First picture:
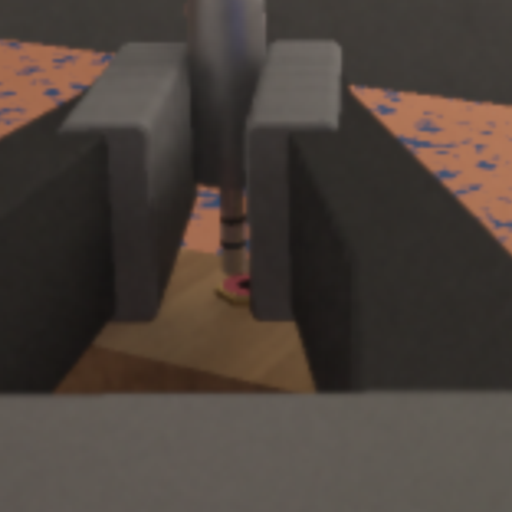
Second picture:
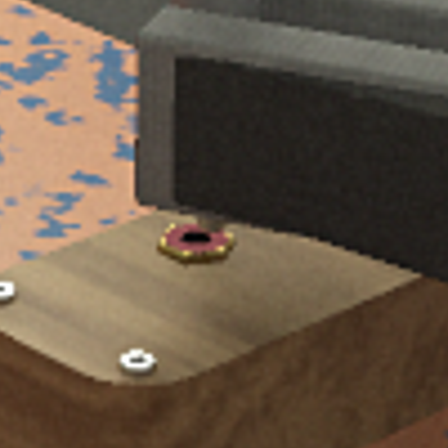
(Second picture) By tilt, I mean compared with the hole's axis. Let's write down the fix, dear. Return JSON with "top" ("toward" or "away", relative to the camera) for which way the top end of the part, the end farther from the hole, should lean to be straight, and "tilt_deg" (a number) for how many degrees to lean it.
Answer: {"top": "away", "tilt_deg": 2}

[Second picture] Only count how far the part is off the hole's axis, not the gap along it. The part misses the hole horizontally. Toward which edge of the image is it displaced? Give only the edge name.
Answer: right

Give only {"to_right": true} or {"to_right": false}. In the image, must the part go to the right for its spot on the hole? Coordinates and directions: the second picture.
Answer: {"to_right": false}

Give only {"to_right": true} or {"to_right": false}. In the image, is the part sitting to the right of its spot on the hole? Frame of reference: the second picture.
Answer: {"to_right": true}

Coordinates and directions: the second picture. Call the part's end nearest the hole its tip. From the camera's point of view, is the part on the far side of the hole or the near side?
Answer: The near side

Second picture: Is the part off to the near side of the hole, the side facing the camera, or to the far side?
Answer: near
